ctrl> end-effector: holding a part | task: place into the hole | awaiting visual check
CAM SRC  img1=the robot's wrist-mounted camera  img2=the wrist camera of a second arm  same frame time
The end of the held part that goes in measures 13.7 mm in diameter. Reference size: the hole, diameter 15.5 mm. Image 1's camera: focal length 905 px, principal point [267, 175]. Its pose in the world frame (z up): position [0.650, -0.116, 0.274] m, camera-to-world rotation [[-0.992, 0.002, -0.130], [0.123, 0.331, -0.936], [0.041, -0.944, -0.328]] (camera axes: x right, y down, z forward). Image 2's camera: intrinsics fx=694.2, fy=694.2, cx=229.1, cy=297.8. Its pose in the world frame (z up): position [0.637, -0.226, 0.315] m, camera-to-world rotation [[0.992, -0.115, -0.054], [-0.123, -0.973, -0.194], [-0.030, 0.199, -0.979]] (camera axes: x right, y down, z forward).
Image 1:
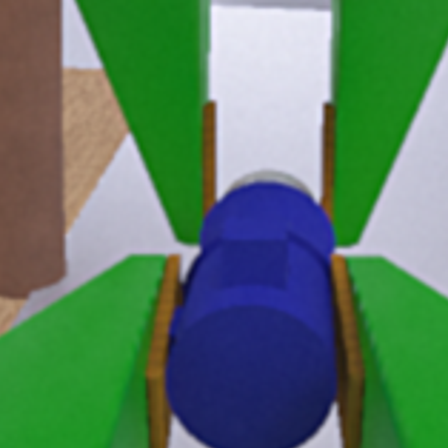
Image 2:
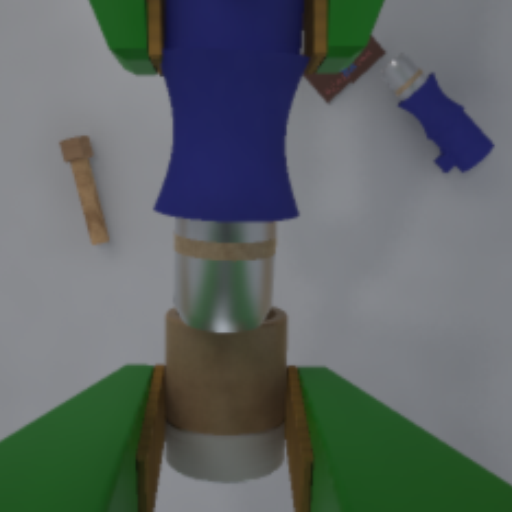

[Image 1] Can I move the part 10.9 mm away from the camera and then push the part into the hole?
Not yet. Swing the part's back end 4° away from the camera, pivoting on its tip. Then make that move, and guide it straight in.

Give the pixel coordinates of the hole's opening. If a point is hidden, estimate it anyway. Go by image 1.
[266, 272]

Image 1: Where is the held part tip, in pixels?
[270, 213]

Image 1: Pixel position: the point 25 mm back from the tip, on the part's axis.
[263, 272]

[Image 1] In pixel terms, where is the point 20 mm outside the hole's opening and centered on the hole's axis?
[264, 334]

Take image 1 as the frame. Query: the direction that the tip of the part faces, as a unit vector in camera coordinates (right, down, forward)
[0.04, -0.27, 0.96]

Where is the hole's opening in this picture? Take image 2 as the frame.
[226, 312]

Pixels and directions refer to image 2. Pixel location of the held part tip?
[222, 320]

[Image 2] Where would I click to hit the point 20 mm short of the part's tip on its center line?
[227, 174]

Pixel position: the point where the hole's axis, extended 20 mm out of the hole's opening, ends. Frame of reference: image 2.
[227, 181]

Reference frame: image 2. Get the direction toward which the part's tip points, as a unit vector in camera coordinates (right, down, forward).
[-0.04, 0.96, 0.26]

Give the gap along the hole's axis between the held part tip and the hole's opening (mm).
1.3

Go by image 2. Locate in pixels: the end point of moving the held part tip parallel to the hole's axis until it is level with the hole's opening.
[222, 329]

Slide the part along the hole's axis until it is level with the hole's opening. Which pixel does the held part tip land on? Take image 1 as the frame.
[270, 210]

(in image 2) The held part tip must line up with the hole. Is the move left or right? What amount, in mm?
0.6 mm right

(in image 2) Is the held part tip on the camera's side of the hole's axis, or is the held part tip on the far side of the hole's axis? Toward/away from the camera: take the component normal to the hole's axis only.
Camera's side

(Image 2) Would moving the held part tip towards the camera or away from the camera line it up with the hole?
Away
